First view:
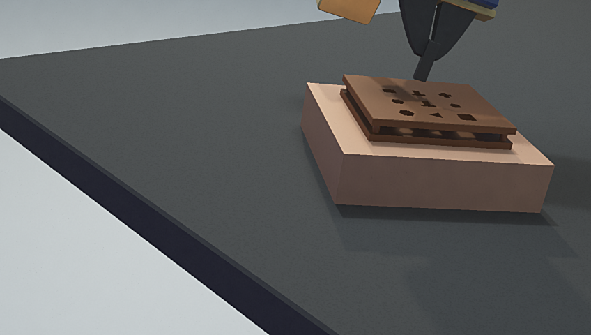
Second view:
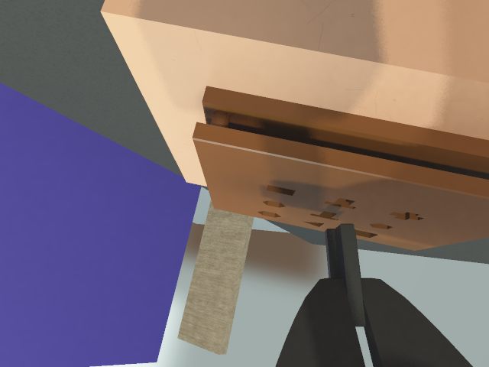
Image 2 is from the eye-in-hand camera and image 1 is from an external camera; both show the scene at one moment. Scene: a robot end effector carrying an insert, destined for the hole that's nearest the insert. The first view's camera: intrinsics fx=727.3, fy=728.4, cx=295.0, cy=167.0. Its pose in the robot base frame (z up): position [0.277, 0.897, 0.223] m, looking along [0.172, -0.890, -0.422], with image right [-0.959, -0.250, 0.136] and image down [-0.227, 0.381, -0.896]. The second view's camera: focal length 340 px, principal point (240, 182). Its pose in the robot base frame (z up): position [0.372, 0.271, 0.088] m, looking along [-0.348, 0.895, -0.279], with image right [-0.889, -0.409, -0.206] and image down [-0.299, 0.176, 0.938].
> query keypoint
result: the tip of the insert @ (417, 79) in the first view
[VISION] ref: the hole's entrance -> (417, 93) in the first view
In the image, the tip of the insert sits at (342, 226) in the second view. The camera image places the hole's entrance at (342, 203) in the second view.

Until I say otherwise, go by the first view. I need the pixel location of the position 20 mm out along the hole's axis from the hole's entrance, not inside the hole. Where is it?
(422, 67)
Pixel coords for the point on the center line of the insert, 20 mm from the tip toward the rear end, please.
(427, 54)
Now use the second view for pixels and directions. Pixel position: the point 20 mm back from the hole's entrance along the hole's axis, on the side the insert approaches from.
(335, 260)
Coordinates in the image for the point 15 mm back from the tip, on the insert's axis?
(347, 273)
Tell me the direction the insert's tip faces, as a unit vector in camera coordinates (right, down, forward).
[0.00, -0.94, 0.35]
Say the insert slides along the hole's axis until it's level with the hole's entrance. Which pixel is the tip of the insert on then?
(346, 199)
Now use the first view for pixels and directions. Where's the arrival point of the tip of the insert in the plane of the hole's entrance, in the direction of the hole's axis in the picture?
(414, 90)
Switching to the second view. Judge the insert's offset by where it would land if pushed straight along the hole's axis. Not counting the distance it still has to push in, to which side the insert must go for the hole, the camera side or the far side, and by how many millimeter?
To the far side, 5 mm.
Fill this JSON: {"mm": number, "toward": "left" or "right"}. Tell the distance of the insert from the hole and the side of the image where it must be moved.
{"mm": 1, "toward": "left"}
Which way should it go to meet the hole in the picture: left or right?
Left
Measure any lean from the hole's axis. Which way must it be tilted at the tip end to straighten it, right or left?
right
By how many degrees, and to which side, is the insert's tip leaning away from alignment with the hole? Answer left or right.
12 degrees, left
